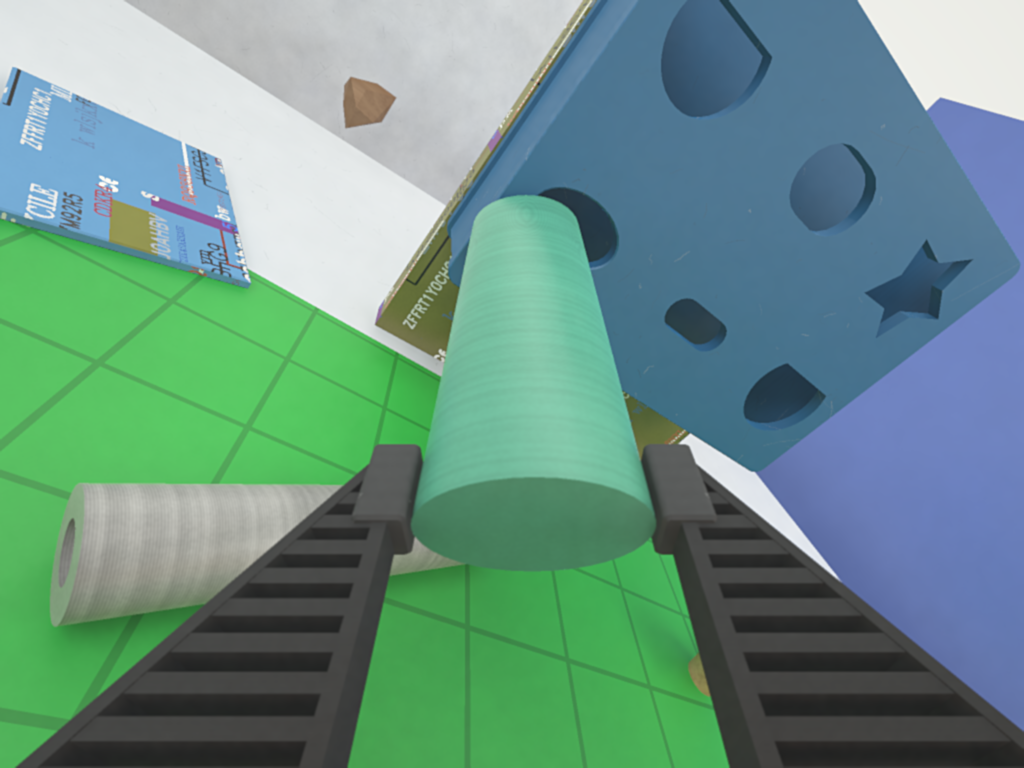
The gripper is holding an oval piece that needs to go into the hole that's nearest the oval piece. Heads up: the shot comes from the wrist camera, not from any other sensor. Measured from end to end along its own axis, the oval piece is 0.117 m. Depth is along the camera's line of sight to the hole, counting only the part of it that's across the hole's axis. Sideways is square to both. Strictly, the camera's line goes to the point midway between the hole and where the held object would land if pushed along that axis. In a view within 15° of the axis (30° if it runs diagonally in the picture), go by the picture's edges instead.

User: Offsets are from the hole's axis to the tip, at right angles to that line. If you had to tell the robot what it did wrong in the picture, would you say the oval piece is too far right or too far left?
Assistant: I'd say it's too far left.
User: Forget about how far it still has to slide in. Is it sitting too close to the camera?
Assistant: Yes
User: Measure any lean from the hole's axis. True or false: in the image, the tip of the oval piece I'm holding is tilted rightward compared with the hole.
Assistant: True
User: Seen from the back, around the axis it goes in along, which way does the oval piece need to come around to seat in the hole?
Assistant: Clockwise
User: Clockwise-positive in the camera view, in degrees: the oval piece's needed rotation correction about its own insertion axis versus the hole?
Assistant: 38°
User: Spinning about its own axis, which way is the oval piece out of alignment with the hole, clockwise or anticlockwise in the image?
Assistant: It's out anticlockwise.
